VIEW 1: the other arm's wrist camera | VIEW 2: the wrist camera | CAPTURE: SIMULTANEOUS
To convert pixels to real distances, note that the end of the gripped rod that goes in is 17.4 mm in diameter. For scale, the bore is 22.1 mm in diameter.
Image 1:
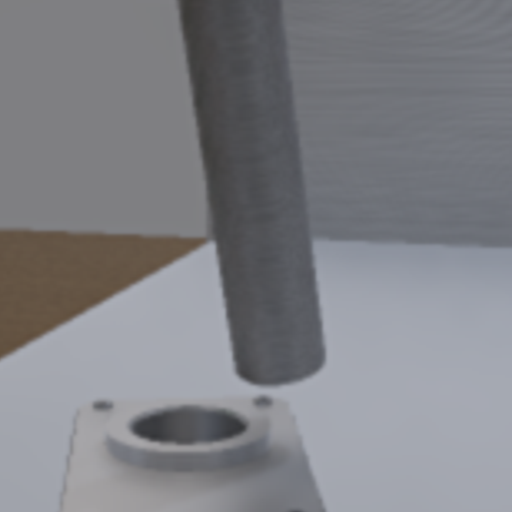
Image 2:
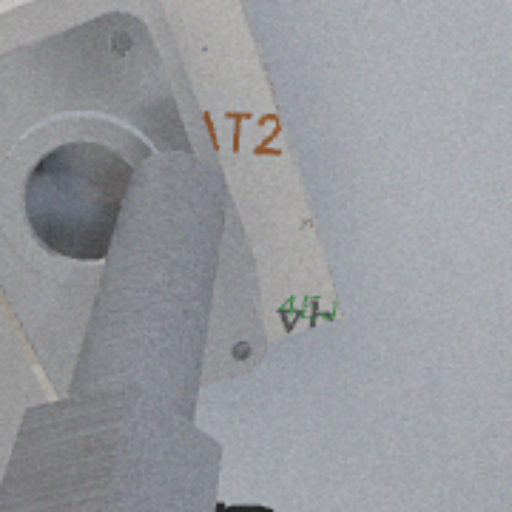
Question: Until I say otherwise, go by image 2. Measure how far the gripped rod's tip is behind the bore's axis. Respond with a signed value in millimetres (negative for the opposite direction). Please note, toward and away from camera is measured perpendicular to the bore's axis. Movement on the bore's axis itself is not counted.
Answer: -8
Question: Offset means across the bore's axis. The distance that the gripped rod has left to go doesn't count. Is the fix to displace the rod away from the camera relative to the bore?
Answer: Yes
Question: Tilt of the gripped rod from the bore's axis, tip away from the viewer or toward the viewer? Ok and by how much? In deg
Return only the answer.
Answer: Toward, 8°
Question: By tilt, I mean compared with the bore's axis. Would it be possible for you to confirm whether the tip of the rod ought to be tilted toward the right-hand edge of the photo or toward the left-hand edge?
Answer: It ought to be tilted toward the left-hand edge.
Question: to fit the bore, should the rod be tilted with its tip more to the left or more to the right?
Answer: left
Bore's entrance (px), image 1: (188, 424)
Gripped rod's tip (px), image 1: (281, 370)
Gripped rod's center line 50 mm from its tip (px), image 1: (243, 103)
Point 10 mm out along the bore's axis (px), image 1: (187, 373)
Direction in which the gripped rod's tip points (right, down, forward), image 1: [0.17, 0.90, 0.40]
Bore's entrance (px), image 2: (84, 205)
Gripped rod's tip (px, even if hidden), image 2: (177, 195)
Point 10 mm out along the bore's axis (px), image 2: (81, 227)
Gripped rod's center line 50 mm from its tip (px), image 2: (139, 370)
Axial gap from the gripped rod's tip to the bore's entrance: 10 mm
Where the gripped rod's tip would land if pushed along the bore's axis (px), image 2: (177, 173)
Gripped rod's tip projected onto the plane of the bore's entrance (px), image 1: (281, 422)
